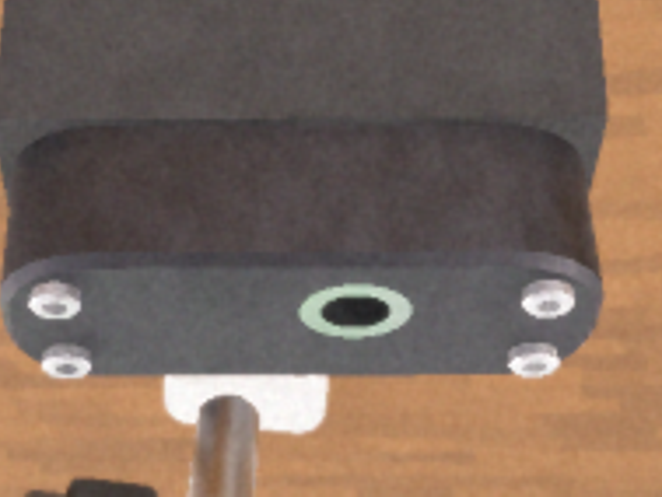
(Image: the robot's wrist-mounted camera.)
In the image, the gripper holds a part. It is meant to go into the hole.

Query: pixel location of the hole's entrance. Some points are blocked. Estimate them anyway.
[355, 311]
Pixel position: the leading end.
[230, 406]
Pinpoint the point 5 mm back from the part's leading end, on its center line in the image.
[224, 460]
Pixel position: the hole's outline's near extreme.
[356, 294]
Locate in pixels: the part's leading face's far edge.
[230, 419]
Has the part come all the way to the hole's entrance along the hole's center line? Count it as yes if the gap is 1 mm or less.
No
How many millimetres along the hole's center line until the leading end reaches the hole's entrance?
6.6 mm
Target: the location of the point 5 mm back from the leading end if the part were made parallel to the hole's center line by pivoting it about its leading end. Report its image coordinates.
[229, 465]
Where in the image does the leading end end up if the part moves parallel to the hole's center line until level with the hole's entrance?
[230, 333]
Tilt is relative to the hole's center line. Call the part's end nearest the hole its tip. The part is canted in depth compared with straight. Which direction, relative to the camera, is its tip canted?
Away from the camera
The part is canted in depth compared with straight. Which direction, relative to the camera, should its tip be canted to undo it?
Toward the camera
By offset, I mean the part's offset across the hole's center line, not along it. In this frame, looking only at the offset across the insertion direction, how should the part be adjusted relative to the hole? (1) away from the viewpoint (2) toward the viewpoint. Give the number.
2
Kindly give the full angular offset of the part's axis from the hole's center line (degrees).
11°
